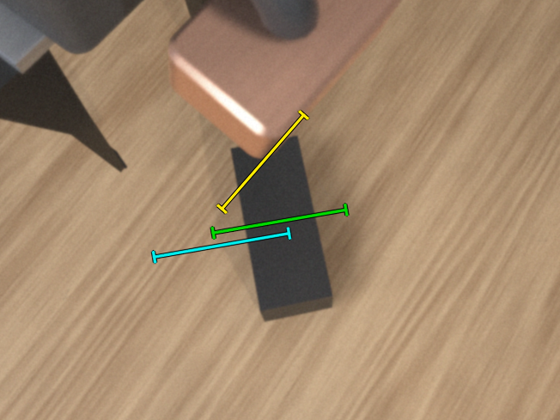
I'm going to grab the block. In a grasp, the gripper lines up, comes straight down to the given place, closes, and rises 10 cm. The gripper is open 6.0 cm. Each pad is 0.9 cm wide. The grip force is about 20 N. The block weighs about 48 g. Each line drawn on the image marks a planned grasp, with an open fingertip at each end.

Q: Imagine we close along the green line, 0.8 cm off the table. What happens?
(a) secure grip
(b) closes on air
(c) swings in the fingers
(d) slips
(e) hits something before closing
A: a
